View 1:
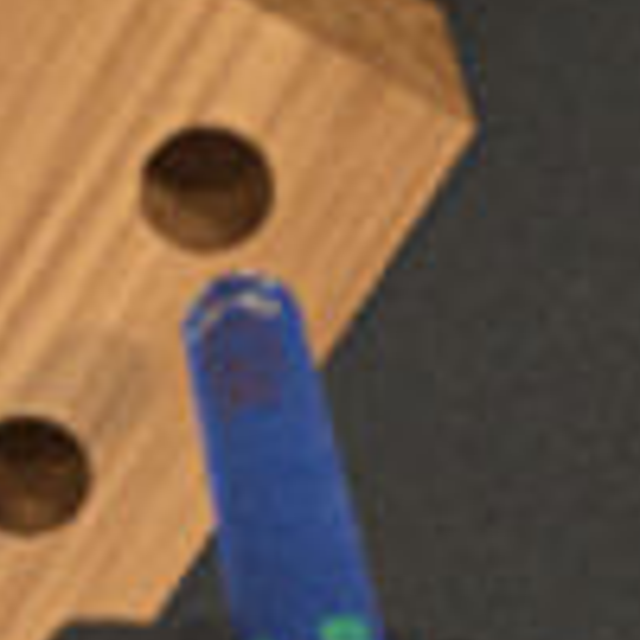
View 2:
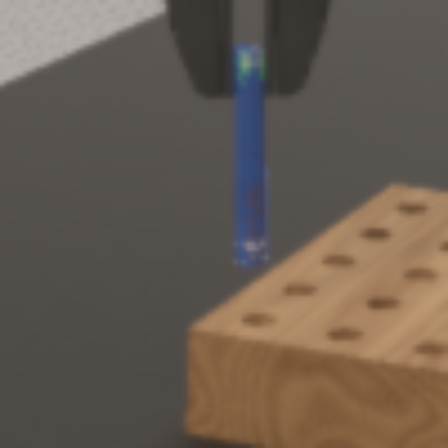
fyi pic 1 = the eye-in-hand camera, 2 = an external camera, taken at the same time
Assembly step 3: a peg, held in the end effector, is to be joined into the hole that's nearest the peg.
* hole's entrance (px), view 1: [205, 190]
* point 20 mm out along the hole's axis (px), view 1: [215, 329]
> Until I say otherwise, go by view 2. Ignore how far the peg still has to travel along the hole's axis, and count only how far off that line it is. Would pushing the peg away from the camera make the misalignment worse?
Yes
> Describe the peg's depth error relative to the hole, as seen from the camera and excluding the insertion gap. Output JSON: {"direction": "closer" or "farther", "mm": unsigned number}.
{"direction": "farther", "mm": 3.1}
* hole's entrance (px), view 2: [258, 320]
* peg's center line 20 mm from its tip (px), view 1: [277, 492]
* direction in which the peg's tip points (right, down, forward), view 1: [0.02, -0.37, 0.93]
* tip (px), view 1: [243, 327]
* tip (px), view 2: [251, 260]
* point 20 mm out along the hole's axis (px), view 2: [262, 225]
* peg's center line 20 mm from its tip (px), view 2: [250, 166]
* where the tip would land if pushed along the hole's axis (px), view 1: [236, 248]
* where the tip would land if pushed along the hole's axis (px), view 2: [249, 314]
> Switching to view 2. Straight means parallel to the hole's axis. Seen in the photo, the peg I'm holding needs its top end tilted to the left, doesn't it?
No
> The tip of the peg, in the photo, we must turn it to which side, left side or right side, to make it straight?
left
